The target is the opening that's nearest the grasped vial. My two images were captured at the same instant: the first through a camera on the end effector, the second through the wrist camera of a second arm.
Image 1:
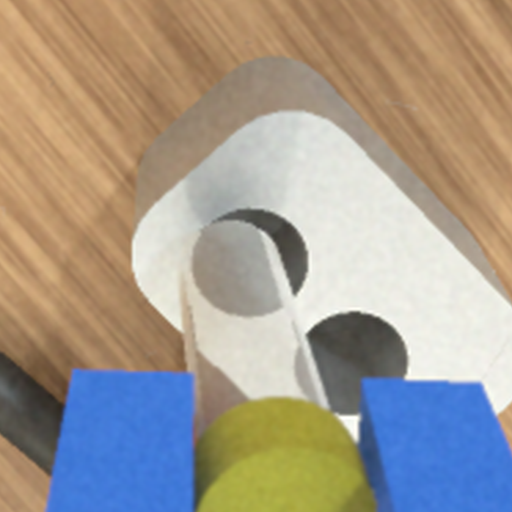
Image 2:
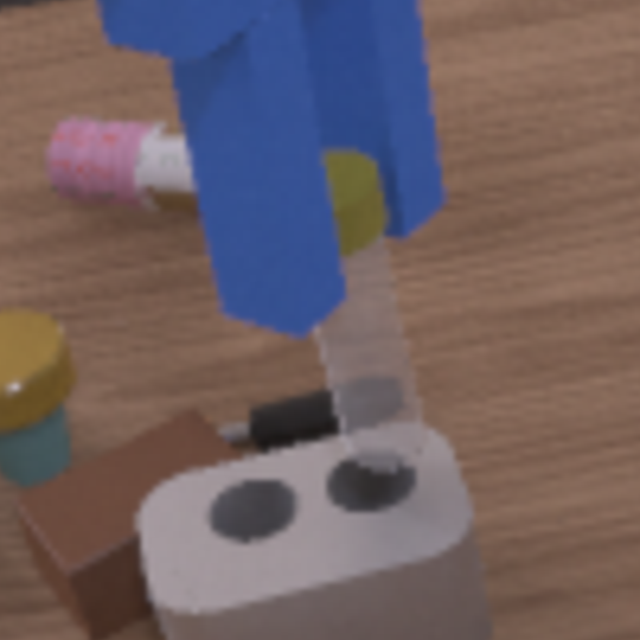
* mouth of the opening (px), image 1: (250, 263)
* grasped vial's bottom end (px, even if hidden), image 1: (227, 266)
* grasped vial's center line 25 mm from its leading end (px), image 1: (247, 355)
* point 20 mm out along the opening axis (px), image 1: (259, 328)
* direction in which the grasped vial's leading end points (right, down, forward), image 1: [-0.07, -0.25, 0.97]
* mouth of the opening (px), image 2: (370, 481)
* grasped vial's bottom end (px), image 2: (386, 445)
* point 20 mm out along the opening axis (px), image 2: (353, 396)
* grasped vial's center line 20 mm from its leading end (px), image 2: (366, 361)
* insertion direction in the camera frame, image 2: [0.07, 0.81, 0.59]
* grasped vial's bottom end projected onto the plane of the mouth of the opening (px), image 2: (392, 472)
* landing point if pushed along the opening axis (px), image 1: (225, 247)
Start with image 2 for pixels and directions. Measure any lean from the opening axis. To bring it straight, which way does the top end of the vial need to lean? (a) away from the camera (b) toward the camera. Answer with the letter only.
a
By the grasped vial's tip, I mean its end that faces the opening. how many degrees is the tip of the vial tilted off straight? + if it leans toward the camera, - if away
-2°
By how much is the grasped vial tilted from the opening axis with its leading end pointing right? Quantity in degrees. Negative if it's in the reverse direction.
+2
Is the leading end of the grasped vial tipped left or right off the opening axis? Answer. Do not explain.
right
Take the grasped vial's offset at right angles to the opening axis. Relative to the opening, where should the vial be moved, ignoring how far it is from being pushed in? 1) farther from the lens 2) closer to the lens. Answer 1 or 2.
2
